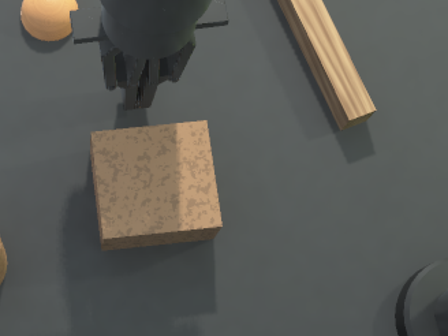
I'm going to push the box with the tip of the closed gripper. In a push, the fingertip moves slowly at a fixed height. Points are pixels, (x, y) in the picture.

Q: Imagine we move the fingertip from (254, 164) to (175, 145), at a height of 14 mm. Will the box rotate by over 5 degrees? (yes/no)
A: yes

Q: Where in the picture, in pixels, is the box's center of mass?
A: (153, 186)

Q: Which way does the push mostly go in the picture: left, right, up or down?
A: left
